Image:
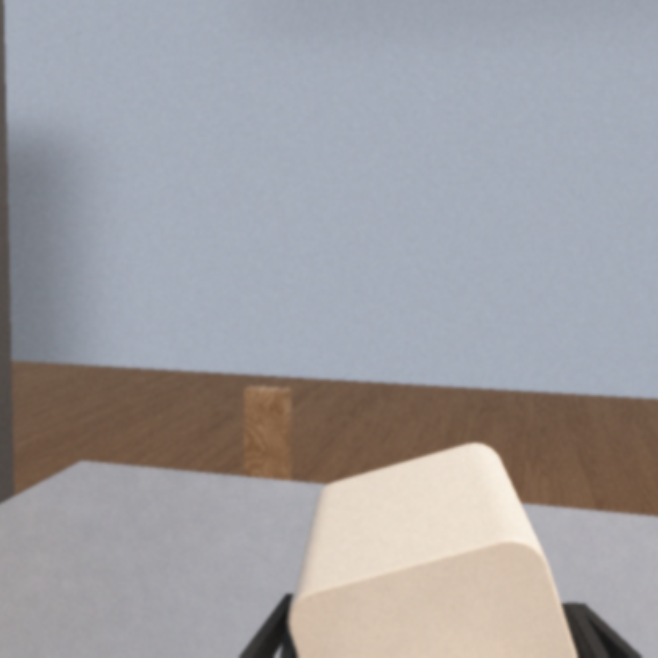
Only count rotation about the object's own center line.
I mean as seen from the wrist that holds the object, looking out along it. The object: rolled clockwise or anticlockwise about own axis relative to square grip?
anticlockwise
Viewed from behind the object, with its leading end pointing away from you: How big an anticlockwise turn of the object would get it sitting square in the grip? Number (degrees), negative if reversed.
-18
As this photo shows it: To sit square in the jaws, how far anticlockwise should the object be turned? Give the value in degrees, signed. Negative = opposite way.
-18
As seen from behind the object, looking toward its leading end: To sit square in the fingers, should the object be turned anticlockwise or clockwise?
clockwise
